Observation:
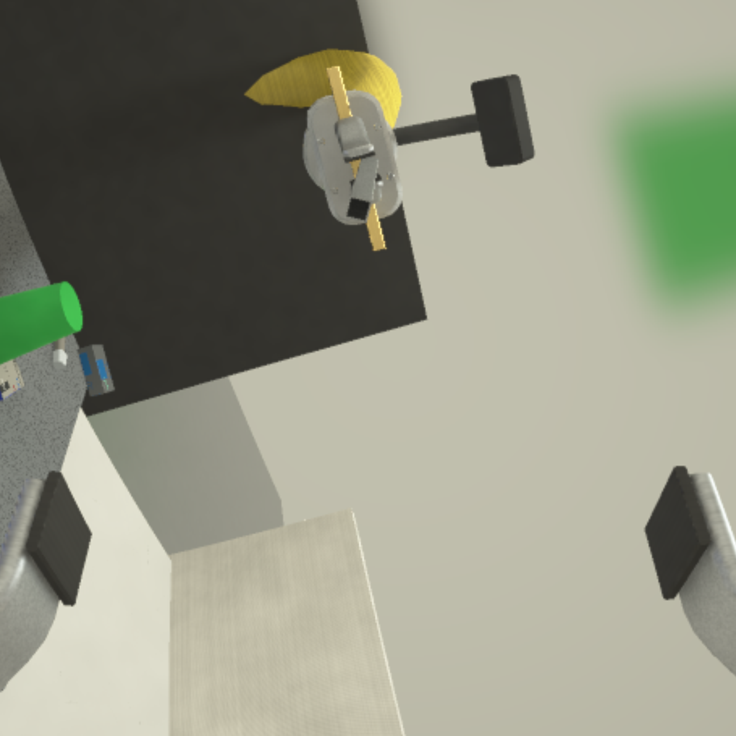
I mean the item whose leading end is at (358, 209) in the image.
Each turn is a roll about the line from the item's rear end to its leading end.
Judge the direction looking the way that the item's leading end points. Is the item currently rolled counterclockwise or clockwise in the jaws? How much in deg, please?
counterclockwise, 28°
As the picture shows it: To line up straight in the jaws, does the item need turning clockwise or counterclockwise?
counterclockwise
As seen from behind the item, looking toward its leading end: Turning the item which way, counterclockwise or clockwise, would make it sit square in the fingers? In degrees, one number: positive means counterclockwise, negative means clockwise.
-28
